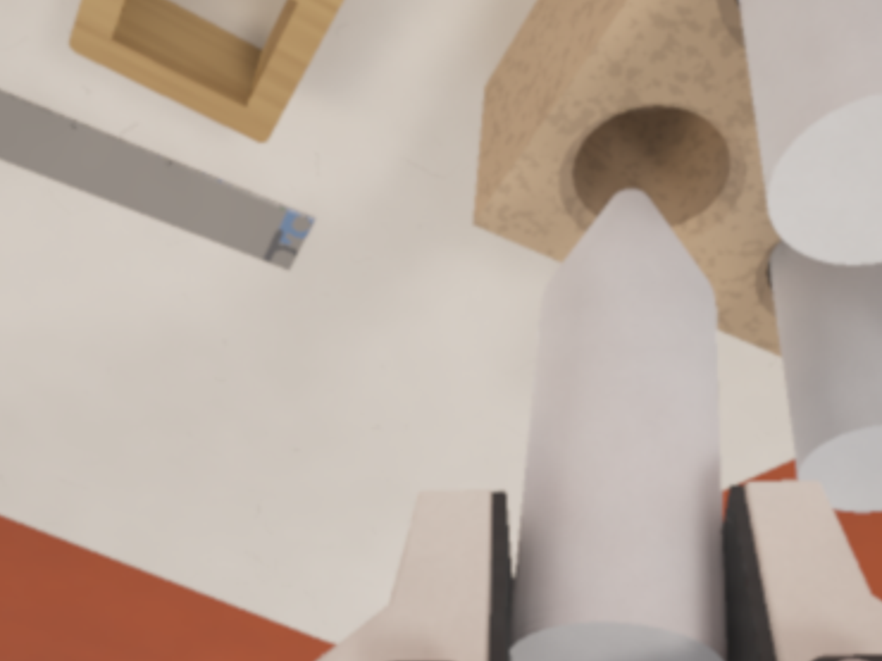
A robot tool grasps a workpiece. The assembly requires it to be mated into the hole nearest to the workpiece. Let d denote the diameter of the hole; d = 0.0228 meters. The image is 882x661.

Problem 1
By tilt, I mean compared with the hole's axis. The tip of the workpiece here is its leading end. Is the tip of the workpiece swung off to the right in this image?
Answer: Yes.

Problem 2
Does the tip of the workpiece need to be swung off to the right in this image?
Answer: No.

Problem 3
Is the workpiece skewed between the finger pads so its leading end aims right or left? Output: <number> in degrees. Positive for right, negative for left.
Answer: 5.1

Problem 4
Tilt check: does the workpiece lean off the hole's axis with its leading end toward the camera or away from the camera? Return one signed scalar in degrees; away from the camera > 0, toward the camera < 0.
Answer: 1.4

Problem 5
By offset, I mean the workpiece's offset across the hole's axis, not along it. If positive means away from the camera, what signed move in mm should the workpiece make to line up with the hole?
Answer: +5.6 mm

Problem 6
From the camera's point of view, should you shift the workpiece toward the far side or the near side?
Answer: The far side

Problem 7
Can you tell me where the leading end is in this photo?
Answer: (630, 205)

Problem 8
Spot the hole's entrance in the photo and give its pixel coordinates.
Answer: (651, 181)

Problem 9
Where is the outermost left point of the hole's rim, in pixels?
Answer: (572, 188)

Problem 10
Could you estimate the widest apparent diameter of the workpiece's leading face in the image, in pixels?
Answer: 40 px

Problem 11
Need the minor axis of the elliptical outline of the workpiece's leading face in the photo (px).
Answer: 31 px

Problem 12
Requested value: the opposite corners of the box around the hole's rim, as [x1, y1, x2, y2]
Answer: [572, 115, 731, 239]

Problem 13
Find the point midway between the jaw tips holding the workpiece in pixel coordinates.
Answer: (614, 547)

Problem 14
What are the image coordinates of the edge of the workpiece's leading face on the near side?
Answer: (629, 189)

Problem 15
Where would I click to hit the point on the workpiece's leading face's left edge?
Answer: (610, 206)

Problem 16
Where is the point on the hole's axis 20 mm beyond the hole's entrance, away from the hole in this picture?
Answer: (656, 282)

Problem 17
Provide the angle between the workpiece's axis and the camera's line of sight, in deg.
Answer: 40.5°

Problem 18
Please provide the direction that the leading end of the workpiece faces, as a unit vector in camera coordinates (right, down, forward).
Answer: [0.10, -0.83, 0.56]

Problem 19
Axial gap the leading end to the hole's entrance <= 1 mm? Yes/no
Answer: No

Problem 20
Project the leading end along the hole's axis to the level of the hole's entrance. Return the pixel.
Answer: (628, 152)

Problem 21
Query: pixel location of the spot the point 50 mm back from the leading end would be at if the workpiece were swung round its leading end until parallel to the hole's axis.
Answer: (641, 523)
